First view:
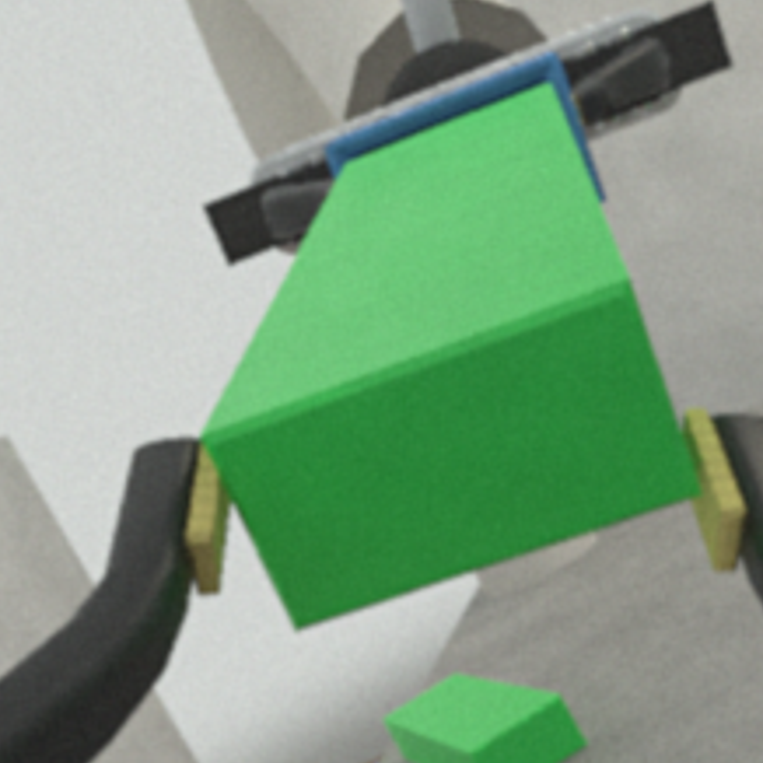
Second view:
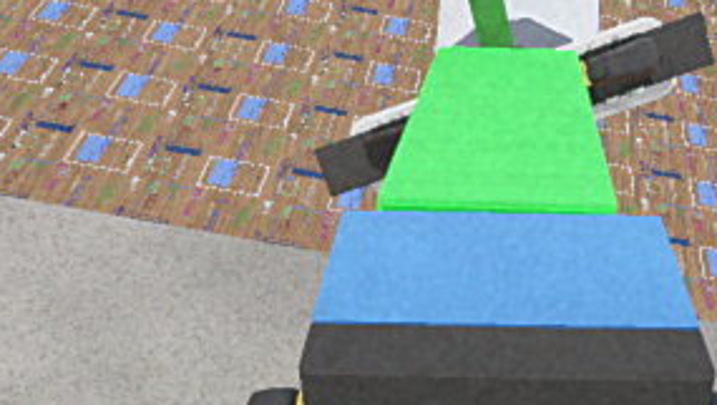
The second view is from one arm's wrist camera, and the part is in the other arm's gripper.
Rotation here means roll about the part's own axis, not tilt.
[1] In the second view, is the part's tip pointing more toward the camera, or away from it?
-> Toward

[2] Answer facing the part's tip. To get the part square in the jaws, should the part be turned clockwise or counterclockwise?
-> Counterclockwise

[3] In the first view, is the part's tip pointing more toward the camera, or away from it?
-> Away

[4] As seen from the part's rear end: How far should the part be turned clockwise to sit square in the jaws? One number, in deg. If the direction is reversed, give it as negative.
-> 20

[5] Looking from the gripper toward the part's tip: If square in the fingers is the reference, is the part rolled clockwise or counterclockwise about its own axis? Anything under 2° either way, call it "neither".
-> Counterclockwise
